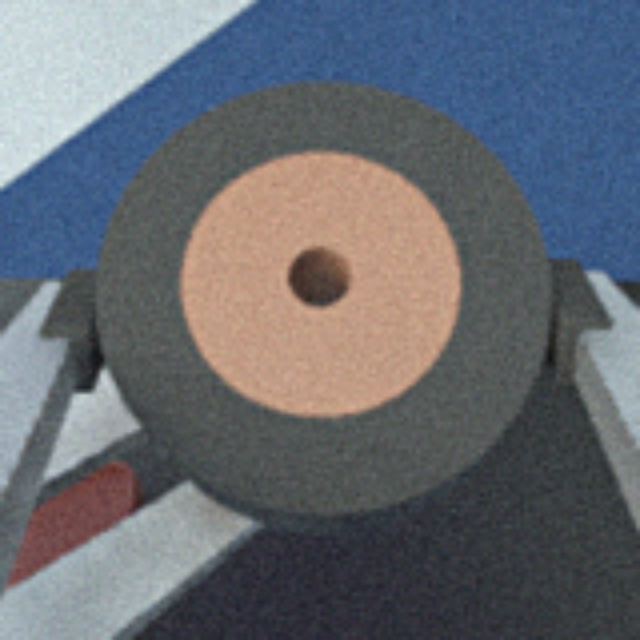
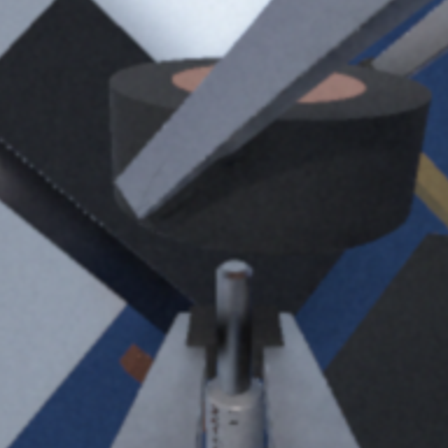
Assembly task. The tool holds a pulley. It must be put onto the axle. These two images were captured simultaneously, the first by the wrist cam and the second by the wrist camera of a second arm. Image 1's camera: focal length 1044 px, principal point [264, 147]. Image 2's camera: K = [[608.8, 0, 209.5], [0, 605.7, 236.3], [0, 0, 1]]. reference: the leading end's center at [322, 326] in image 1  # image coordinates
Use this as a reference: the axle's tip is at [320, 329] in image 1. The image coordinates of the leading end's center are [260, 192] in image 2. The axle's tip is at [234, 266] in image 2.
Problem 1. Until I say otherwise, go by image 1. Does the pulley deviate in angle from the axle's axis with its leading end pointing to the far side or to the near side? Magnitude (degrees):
Far side, 3.5°
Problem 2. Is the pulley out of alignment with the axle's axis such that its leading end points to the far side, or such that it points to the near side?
Far side
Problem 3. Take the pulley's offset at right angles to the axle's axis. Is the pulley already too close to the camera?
Yes
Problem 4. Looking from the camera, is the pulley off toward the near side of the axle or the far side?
Near side
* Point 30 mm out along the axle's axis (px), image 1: [318, 252]
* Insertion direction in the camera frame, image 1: [0.06, 0.50, 0.87]
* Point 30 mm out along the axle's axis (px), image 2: [234, 123]
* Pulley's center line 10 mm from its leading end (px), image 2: [263, 142]
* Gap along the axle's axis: 17 mm
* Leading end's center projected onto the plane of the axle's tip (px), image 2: [259, 272]
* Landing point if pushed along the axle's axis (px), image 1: [323, 364]
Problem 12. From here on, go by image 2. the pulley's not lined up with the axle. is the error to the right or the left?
to the right
